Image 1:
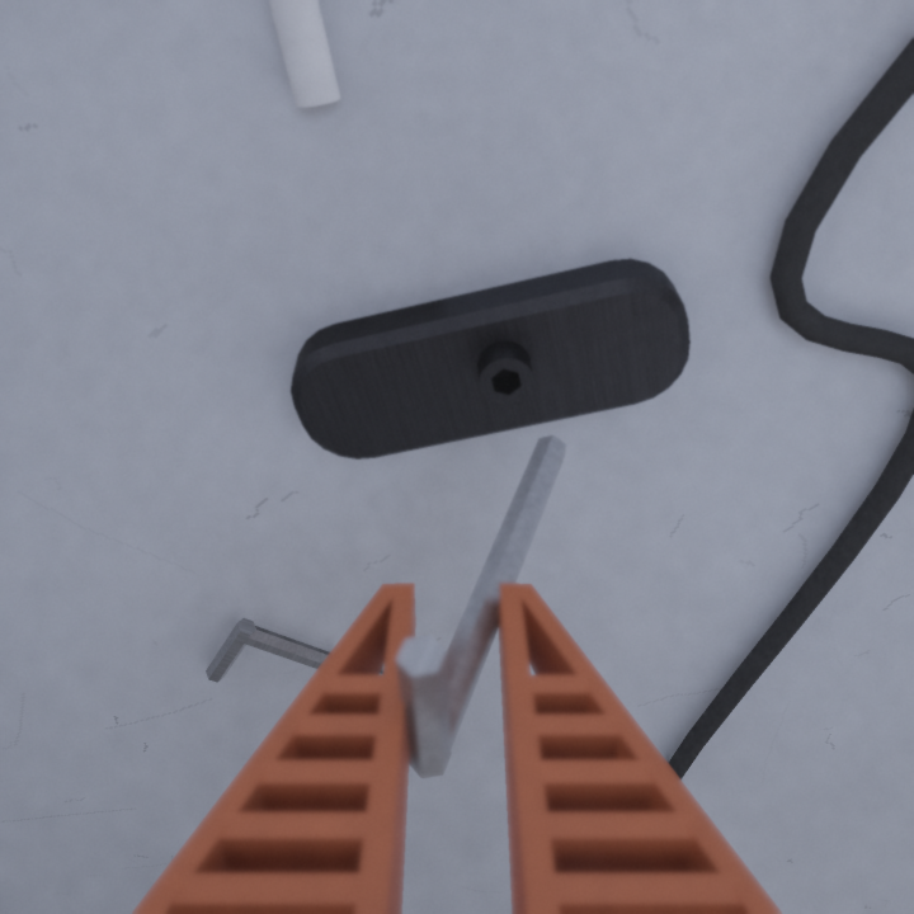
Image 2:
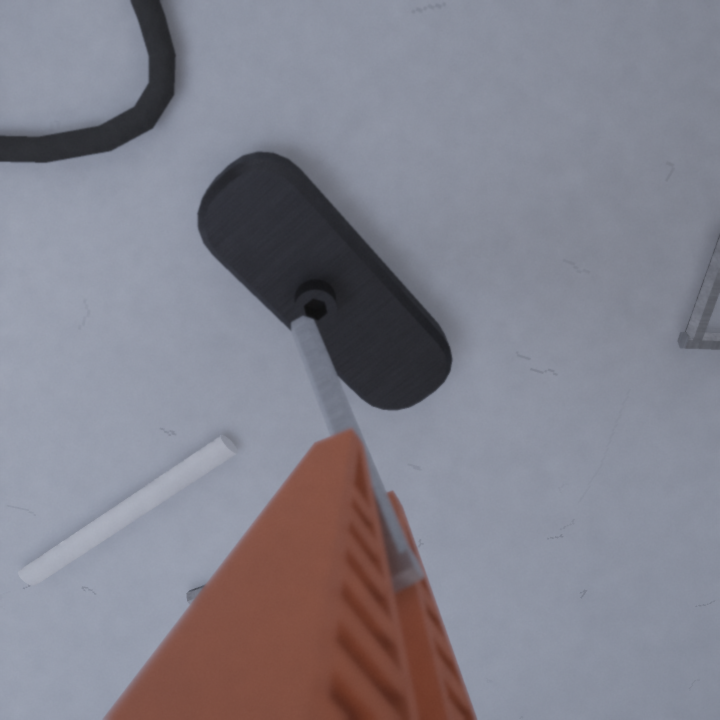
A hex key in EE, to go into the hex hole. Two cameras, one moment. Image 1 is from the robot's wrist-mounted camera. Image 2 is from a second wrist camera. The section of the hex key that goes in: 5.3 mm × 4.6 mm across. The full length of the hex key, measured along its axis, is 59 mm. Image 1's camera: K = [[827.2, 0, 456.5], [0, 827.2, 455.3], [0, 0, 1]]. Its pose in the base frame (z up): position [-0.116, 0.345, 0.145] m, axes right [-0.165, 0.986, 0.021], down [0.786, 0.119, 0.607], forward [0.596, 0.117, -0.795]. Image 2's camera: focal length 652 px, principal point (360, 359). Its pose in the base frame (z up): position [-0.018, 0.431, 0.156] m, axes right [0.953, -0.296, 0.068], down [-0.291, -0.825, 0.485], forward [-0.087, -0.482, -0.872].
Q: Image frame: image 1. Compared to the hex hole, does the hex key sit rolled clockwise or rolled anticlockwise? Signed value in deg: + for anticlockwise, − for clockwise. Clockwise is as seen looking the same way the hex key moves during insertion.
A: -14
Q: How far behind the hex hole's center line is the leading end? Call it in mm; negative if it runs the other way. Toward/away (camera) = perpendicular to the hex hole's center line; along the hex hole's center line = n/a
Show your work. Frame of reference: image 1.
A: Image 1: leading end at (552, 445), hex hole at (506, 382)
Image 2: leading end at (301, 324), hex hole at (315, 309)
Let g be the gap along the axis, d the offset away from image 1's camera, and s the offset to the right in image 1
s ≈ 6.2 mm
In image 1 it looks 11.4 mm out along the axis: 0.54 g + 0.84 d - 0.03 s = 11.4
In image 2 it looks 3.0 mm out along the axis: 0.42 g - 0.56 d - 0.72 s = 3.0
Solving: g = 19.5 mm, d = 1.3 mm
=> +1.3
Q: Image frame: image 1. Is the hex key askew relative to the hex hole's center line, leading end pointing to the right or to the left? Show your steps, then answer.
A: Leading end at (552, 445)
50 mm back along its center line: (446, 704)
If it were straight, that would be at (600, 701)
The difference has a component of 155.1 px to the left
At about 8.31 px/mm, that's 155.1 / 8.31 = 18.7 mm
Its rear end leans asin(18.7 / 50) = 22° that way, so its leading end points to the right
=> Right
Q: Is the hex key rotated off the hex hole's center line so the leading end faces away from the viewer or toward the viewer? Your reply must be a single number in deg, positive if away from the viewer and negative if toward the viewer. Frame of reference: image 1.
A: -2
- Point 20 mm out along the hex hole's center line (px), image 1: (514, 447)
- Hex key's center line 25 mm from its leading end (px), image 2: (338, 415)
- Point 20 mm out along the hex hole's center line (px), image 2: (316, 349)
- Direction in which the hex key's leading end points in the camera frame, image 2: [-0.32, -0.68, 0.66]
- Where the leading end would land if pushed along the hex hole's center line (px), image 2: (302, 287)
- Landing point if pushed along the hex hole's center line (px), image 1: (540, 382)
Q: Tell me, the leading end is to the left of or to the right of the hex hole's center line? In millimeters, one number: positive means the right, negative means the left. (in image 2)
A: -3.0
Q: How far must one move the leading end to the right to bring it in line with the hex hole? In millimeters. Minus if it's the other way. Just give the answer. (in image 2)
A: +3.0
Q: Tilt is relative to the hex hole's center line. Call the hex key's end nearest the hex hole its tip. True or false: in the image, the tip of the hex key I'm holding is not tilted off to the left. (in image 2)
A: False
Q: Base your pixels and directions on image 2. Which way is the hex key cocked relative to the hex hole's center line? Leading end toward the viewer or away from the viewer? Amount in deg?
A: 16 deg toward
